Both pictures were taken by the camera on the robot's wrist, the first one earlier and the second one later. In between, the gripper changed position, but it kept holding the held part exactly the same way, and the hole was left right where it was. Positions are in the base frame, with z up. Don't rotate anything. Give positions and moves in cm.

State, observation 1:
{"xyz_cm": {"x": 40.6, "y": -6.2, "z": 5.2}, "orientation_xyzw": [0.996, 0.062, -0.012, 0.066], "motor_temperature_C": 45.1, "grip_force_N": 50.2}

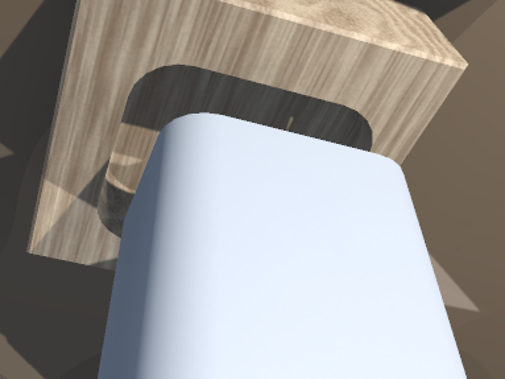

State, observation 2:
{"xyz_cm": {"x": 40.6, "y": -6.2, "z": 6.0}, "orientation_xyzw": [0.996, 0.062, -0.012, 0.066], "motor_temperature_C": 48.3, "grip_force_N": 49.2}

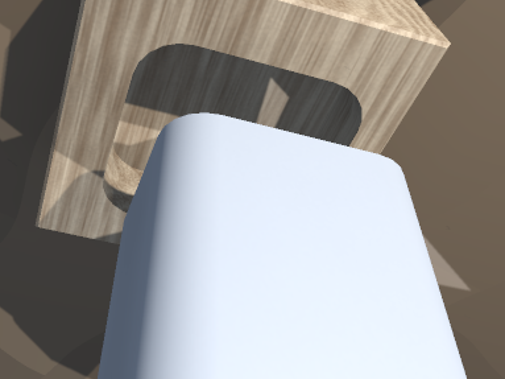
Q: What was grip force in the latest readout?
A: 49.2 N
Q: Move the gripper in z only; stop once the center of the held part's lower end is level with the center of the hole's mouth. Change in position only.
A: {"x": 0.0, "y": 0.0, "z": -1.4}
